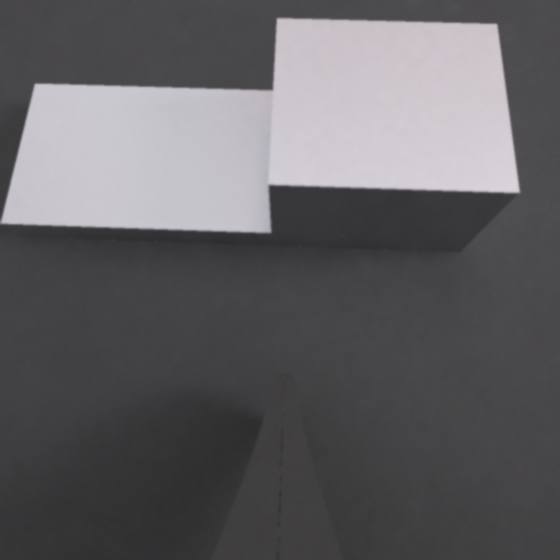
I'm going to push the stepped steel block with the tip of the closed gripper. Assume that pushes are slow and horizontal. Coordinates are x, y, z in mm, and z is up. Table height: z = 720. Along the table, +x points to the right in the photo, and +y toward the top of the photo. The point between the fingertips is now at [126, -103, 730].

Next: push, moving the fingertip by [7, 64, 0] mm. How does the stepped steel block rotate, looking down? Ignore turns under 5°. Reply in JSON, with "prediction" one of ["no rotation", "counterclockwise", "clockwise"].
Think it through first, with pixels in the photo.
The push goes from [283, 395] to [305, 177].
In the photo, it goes mostly up.
The center of mass is at [311, 149]. Projected to the push's height, it's at [310, 159].
The push's line passes through the center of mass.
Pushing up, through the center of mass, slides it with almost no turn.
Answer: {"prediction": "no rotation"}

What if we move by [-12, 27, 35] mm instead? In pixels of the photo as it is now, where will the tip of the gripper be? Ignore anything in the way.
[227, 247]
